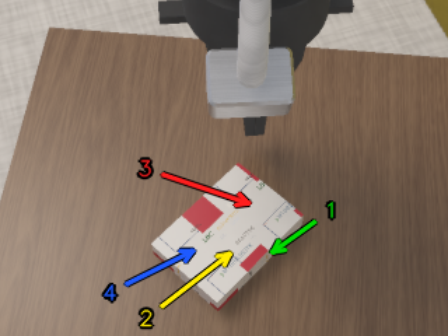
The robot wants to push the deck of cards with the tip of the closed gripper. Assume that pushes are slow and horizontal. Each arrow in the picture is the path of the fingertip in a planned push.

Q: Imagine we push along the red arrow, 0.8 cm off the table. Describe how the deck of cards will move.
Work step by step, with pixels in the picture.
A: The push goes from (163, 174) to (248, 203).
In the picture, it goes mostly right.
The center of mass is at (228, 234).
The push's line passes above the center of mass.
Pushing right, above the center of mass, turns it clockwise.
Answer: It slides, and turns clockwise by about 35° (seen from above).
